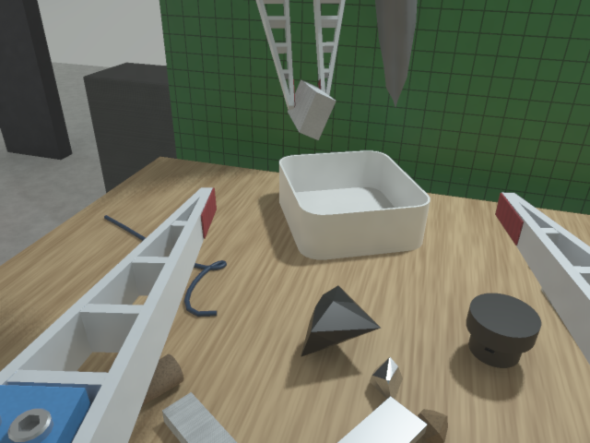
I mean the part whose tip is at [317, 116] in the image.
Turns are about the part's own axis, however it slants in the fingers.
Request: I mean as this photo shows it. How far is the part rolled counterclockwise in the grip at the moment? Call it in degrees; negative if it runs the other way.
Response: -24
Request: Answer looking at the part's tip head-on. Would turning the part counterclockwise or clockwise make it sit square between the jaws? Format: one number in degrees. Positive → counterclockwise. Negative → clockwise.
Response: +24
